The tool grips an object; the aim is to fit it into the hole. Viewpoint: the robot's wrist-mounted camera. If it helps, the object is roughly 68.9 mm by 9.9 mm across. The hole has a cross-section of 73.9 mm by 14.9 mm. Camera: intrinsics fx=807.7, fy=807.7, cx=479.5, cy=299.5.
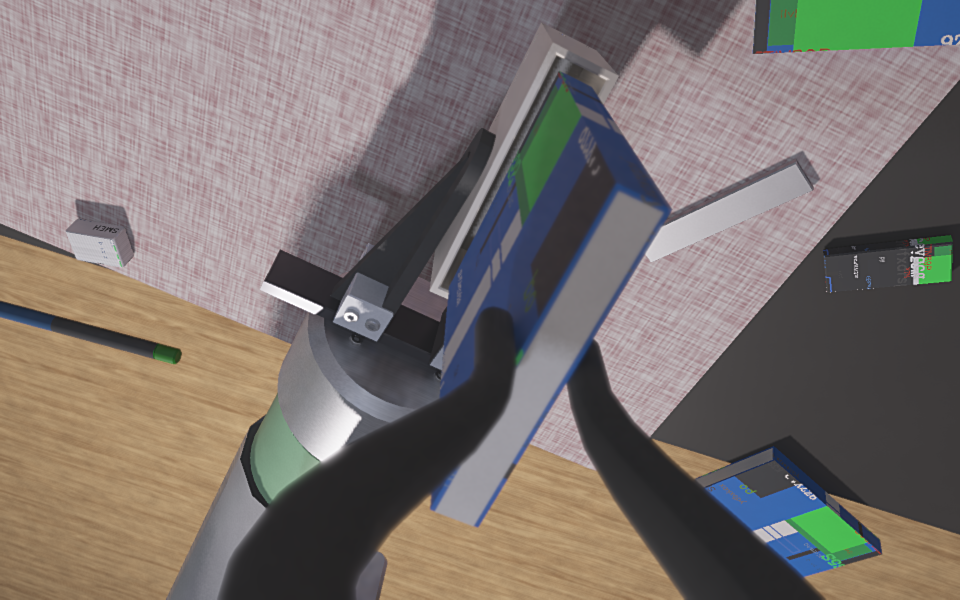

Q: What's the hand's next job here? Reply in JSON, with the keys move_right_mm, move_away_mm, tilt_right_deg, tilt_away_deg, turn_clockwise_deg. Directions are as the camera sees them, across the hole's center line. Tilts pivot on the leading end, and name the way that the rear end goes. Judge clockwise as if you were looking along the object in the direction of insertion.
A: {"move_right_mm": 0.7, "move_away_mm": -0.1, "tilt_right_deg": 0, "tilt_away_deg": 0, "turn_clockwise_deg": 0}
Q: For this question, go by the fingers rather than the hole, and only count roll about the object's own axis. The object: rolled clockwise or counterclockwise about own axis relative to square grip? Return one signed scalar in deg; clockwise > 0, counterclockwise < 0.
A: 6
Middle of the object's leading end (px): [516, 192]
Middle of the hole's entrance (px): [518, 189]
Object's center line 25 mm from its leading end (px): [520, 223]
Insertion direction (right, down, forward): [0.00, -0.43, 0.90]
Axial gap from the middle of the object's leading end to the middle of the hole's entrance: 2.0 mm
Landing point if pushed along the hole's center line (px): [516, 190]
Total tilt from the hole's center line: 0 degrees
